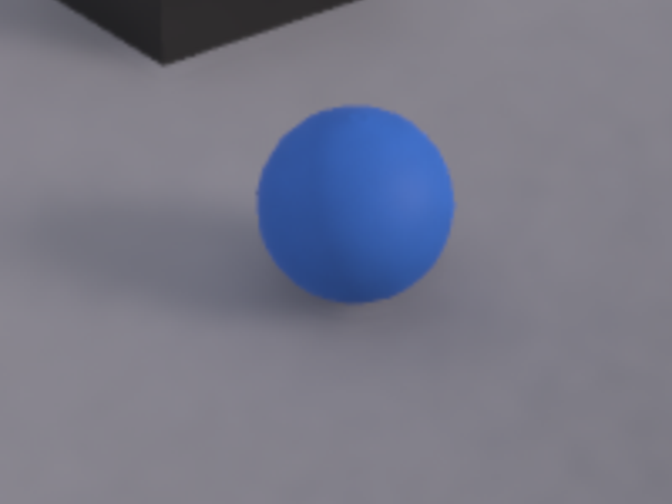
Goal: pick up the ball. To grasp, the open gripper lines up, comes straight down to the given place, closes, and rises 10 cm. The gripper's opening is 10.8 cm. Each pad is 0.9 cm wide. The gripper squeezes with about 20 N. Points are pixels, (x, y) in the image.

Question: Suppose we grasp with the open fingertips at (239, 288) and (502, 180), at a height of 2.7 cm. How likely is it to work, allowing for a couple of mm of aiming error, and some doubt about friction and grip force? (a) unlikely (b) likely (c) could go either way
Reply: b
